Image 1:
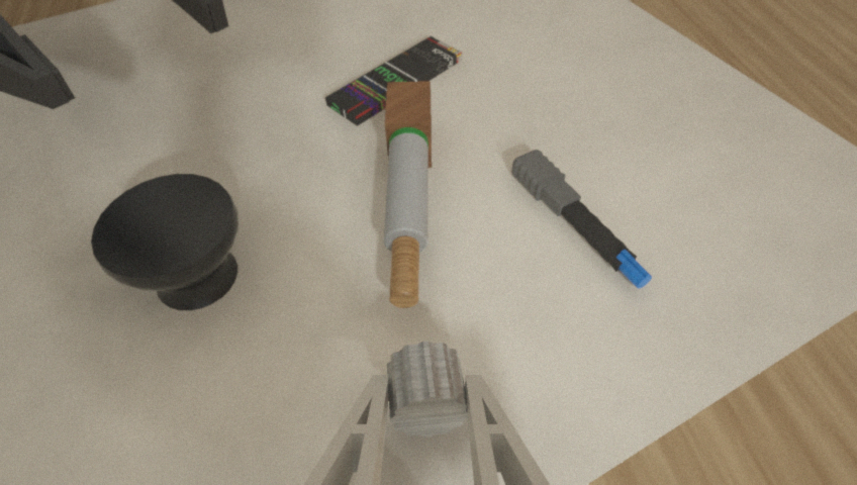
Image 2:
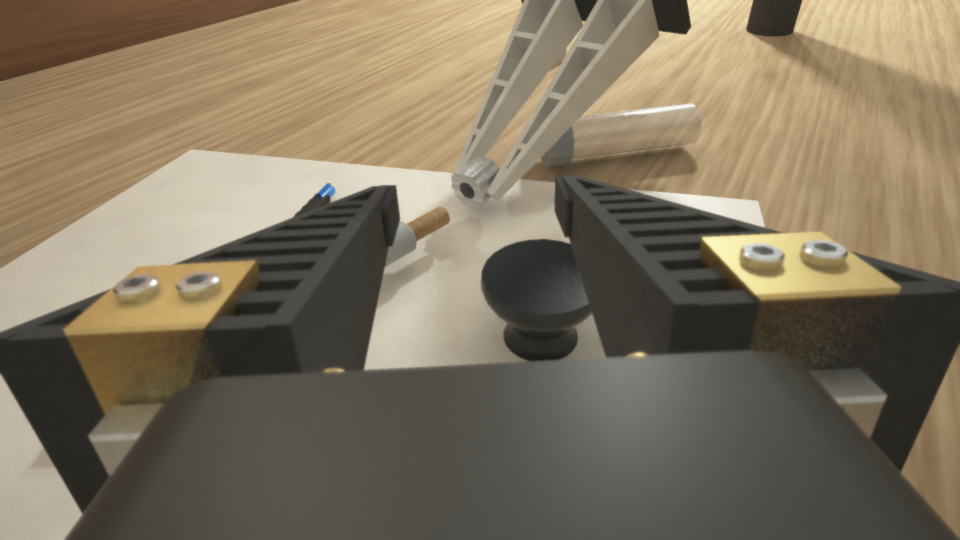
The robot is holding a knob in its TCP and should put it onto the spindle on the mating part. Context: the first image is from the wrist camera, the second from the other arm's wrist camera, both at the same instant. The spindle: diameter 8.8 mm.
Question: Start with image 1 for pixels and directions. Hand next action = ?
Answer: Swing the knob's back end 6° left and 8° farther from the camera, pivoting on its leading end. Move the knob 5.8 mm left and 1.7 mm farther from the camera. Then push it straight on.
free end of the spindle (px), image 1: (403, 301)
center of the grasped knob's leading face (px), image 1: (423, 363)
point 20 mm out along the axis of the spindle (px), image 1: (402, 363)
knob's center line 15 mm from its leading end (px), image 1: (429, 413)
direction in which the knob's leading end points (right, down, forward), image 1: [-0.11, -0.70, 0.71]
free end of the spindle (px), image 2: (443, 214)
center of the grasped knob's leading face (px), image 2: (467, 190)
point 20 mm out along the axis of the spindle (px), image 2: (474, 197)
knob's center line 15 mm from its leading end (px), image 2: (485, 174)
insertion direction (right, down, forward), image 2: [-0.69, 0.46, -0.55]
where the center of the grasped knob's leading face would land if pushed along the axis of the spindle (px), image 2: (434, 207)
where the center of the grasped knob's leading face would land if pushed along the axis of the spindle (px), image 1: (423, 298)
